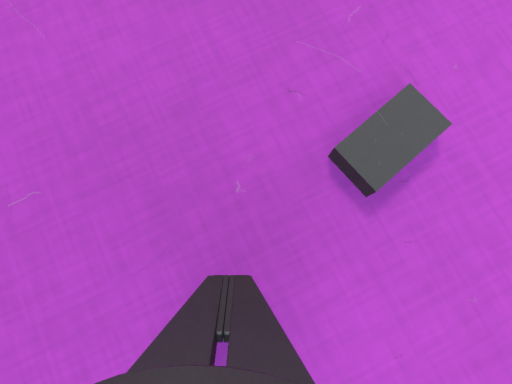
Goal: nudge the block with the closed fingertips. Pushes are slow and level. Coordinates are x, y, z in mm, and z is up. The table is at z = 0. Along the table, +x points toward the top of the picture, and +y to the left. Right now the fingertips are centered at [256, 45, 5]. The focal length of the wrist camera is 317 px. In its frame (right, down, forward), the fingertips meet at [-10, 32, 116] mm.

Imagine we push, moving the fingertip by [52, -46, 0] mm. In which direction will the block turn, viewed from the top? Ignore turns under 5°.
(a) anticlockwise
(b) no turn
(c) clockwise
c

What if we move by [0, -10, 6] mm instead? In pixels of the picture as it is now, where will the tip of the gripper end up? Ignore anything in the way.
[255, 280]
